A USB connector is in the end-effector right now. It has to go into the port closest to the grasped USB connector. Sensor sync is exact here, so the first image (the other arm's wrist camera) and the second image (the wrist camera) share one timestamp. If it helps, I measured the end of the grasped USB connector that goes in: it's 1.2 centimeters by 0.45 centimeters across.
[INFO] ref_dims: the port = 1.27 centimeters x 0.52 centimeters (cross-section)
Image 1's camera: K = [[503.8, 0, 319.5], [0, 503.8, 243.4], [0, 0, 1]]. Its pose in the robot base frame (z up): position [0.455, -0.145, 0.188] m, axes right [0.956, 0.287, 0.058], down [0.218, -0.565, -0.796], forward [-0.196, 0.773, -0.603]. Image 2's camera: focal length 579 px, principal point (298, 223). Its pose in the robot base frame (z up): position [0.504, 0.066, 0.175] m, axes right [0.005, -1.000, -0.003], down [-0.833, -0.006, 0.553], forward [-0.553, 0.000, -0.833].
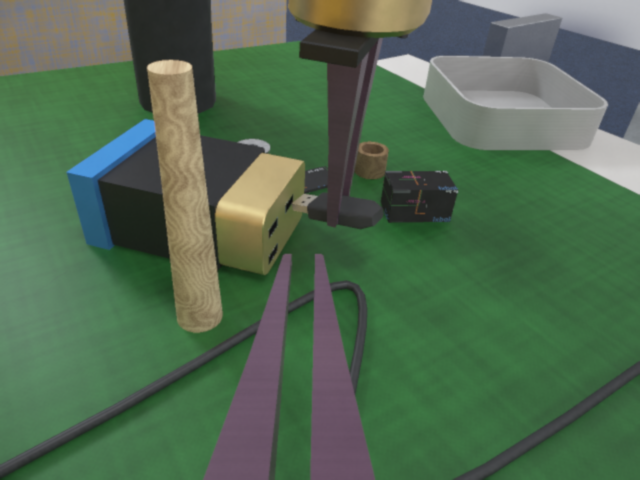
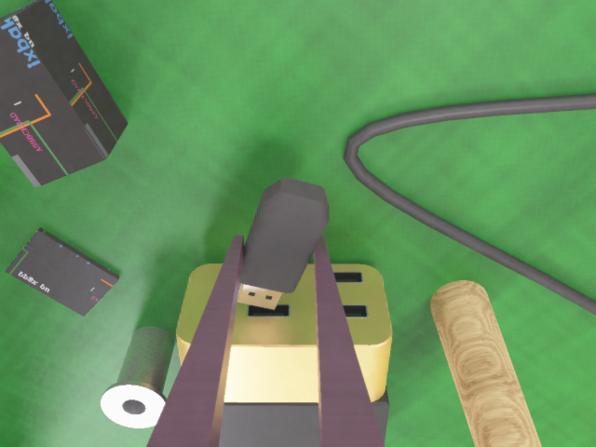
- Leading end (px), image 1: (298, 202)
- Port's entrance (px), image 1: (289, 203)
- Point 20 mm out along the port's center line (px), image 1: (324, 211)
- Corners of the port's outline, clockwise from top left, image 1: (293, 194), (292, 201), (285, 213), (285, 205)
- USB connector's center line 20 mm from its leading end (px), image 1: (328, 207)
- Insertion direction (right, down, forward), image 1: [-0.96, -0.22, 0.20]
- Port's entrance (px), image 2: (268, 310)
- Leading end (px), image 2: (256, 300)
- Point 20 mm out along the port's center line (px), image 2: (267, 259)
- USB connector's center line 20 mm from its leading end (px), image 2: (273, 260)
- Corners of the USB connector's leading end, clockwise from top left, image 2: (238, 290), (275, 298), (274, 310), (236, 302)
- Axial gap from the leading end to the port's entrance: 4.0 mm
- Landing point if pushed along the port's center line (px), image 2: (256, 310)
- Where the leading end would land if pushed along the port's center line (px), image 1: (291, 200)
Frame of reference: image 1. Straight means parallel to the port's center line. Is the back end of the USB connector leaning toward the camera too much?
Yes
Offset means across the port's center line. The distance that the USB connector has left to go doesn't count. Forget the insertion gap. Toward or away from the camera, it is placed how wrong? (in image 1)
Too far away from the camera
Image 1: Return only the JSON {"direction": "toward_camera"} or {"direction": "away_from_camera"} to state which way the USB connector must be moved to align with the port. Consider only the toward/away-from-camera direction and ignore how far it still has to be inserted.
{"direction": "toward_camera"}
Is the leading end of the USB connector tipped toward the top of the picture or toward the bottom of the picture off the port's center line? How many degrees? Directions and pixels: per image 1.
Down, 1 degree
